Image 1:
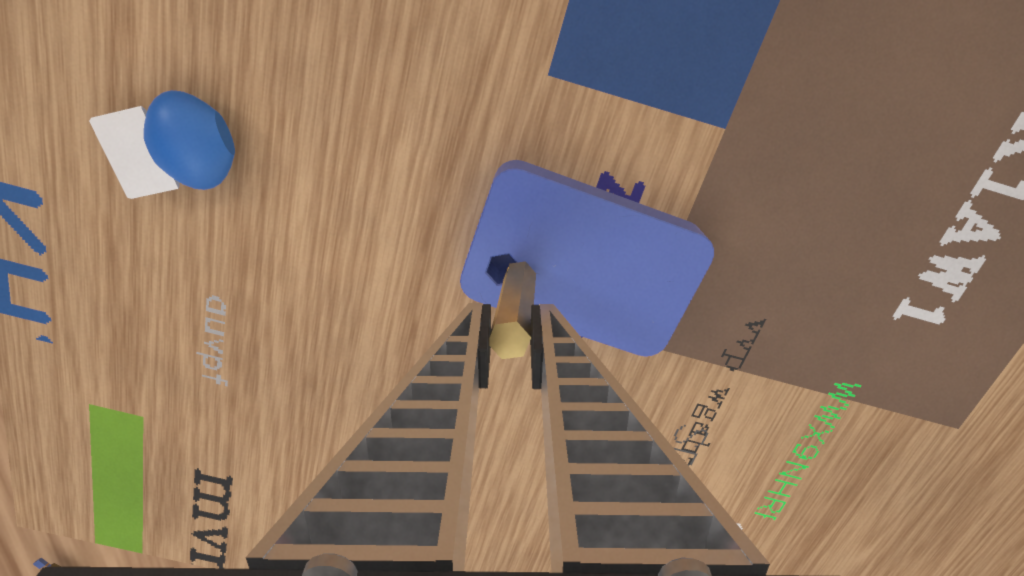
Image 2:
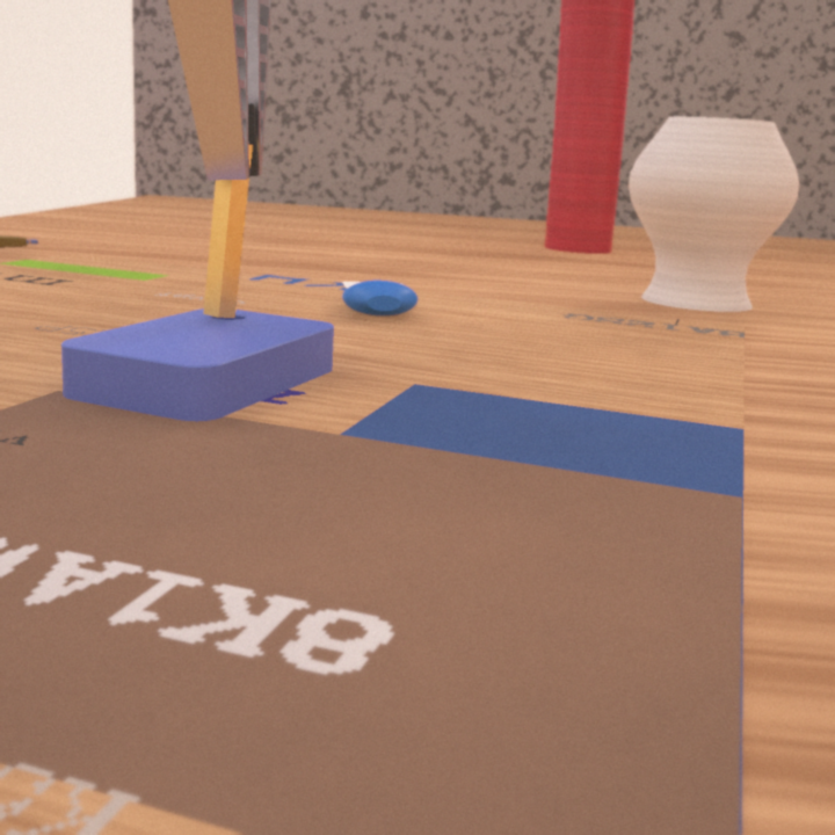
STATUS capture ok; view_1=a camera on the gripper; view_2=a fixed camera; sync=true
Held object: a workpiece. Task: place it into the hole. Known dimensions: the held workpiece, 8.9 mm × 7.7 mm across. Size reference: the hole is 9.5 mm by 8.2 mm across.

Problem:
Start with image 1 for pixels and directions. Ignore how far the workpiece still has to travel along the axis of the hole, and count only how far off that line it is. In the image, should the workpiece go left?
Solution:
Yes
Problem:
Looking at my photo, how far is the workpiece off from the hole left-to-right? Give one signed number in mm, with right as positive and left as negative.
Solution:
+4.7 mm
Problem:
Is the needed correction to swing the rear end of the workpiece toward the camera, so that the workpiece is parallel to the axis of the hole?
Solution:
no
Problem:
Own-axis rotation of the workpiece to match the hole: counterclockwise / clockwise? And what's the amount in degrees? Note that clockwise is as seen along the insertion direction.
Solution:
0°
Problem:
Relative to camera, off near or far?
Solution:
Far
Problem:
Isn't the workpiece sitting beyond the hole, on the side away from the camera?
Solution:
Yes
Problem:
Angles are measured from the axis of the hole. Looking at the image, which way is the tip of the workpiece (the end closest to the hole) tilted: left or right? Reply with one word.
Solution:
right
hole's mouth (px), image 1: (503, 269)
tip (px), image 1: (520, 275)
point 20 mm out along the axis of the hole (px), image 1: (499, 301)
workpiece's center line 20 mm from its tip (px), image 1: (515, 301)
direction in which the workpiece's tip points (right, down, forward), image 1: [0.07, -0.33, 0.94]
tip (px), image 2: (219, 314)
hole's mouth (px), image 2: (228, 316)
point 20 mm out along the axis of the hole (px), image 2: (229, 237)
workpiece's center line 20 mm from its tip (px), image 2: (227, 234)
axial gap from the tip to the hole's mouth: 1.2 mm
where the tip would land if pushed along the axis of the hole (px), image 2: (219, 319)
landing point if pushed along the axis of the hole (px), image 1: (520, 274)
